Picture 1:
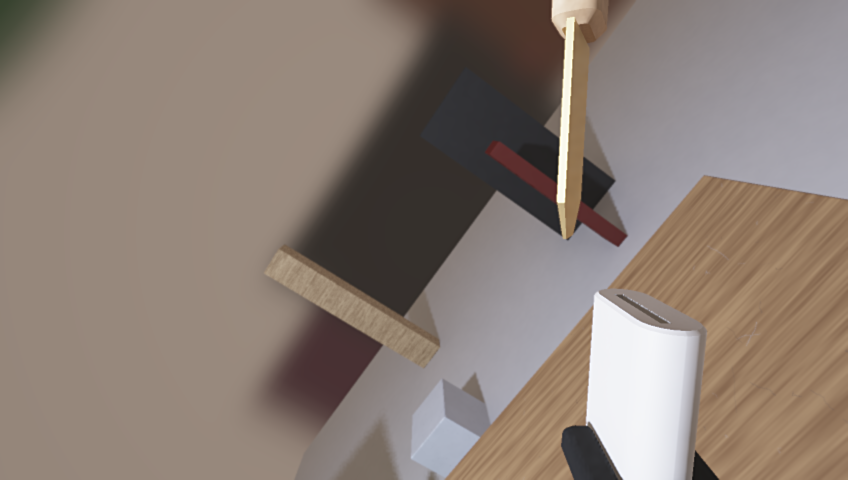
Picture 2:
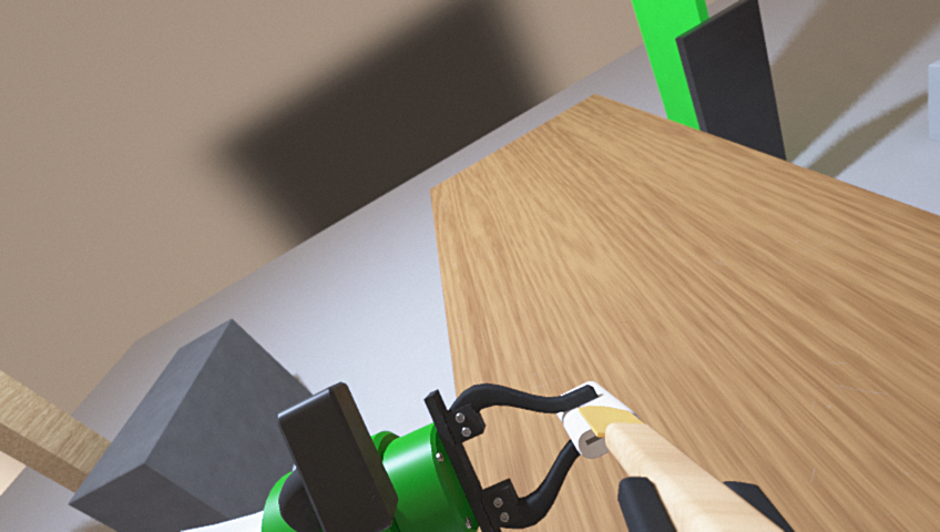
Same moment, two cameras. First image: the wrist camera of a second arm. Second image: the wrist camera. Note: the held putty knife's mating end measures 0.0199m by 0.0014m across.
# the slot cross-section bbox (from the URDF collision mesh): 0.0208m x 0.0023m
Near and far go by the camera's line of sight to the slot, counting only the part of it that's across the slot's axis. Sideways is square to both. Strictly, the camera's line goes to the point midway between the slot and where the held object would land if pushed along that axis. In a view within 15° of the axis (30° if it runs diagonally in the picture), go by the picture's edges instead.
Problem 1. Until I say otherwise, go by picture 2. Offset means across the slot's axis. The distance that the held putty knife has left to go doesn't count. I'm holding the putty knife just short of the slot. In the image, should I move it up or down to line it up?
down
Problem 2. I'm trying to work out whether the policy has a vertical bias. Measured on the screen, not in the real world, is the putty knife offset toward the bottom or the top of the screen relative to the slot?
Top
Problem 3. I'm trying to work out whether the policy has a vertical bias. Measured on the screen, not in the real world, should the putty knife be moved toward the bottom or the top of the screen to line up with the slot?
Bottom
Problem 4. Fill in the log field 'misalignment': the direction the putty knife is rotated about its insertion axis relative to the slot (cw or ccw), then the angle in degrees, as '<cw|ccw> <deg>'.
cw 28
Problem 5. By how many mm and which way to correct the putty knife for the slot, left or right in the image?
7.1 mm right
